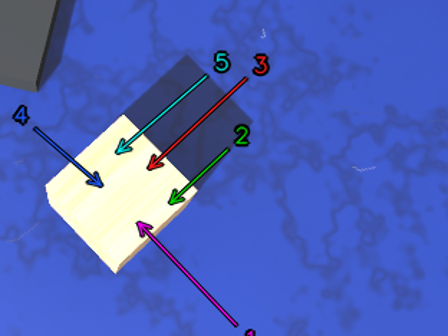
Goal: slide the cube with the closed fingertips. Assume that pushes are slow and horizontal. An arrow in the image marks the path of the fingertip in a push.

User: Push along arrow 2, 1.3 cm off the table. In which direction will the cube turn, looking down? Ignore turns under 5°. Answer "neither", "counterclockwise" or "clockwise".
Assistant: clockwise
